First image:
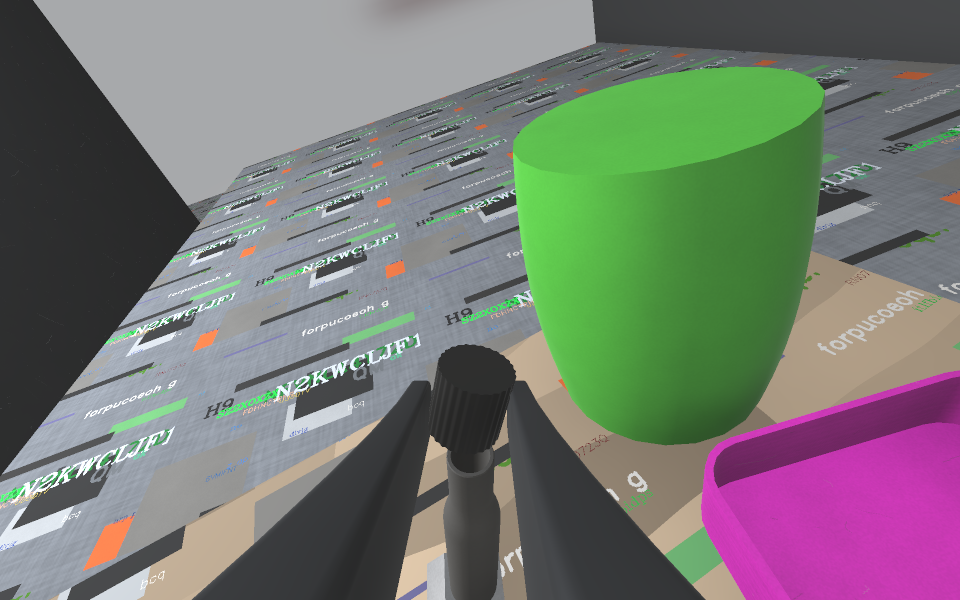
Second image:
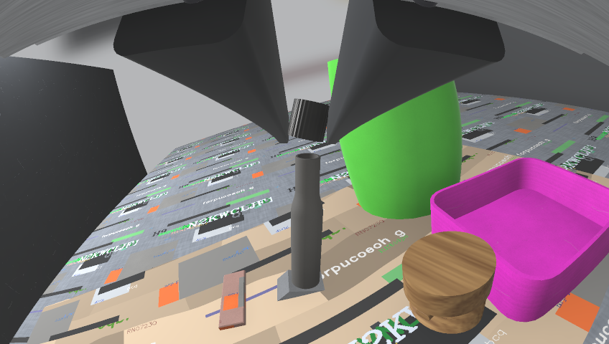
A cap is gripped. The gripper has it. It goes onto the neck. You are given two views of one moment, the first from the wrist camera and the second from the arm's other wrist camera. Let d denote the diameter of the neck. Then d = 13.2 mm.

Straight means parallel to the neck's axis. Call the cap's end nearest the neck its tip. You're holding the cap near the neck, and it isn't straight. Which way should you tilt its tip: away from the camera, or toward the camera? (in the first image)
away
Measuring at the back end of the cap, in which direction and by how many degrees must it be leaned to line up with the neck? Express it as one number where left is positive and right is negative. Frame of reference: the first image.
+12°
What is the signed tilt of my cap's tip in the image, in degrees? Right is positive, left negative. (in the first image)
-12°
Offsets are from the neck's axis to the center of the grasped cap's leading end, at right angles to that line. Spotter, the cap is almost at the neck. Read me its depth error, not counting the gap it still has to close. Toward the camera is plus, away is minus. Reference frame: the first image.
-3.1 mm
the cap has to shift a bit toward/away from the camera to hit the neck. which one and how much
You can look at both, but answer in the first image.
toward, 3.1 mm
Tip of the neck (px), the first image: (470, 454)
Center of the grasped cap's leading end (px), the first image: (463, 424)
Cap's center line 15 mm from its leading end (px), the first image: (474, 381)
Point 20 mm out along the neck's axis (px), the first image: (469, 406)
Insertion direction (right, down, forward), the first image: [0.00, 0.81, 0.58]
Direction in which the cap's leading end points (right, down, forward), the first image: [-0.19, 0.87, 0.46]
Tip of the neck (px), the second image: (307, 156)
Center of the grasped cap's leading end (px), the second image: (304, 138)
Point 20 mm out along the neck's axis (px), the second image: (308, 118)
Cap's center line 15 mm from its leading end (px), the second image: (310, 110)
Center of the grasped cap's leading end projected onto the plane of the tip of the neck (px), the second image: (304, 154)
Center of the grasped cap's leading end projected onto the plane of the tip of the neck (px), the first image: (464, 445)
